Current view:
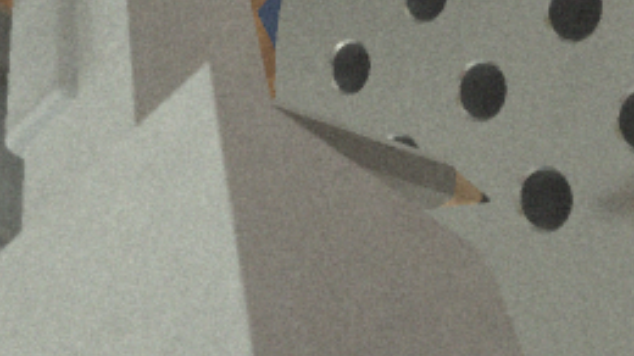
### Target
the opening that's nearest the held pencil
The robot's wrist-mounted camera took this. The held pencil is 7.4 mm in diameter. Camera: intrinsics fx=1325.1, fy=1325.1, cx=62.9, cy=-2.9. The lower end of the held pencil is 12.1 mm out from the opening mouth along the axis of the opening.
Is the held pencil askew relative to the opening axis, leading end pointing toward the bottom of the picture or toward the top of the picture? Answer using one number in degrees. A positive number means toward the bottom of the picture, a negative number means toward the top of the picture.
7

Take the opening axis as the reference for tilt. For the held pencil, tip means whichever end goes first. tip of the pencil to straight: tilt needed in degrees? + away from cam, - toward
-9°

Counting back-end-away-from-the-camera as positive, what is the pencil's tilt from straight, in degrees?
-9 degrees

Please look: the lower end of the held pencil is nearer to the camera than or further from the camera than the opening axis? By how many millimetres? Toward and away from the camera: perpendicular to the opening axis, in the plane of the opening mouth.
further, 0.1 mm

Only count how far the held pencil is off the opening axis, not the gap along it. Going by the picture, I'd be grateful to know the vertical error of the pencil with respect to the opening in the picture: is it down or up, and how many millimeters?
Down, 0.7 mm

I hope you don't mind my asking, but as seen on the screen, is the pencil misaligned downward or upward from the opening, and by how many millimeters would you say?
Downward, 0.7 mm

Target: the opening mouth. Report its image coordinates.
[543, 198]

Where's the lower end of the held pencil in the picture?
[487, 200]

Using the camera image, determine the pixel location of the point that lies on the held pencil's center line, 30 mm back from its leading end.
[363, 160]

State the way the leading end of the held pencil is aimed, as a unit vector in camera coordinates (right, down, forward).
[0.71, 0.26, 0.66]

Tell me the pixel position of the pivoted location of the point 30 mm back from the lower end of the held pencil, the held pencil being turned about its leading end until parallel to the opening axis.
[330, 190]

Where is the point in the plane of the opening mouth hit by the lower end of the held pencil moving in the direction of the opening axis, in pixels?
[542, 203]

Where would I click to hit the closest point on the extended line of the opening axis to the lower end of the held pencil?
[487, 195]
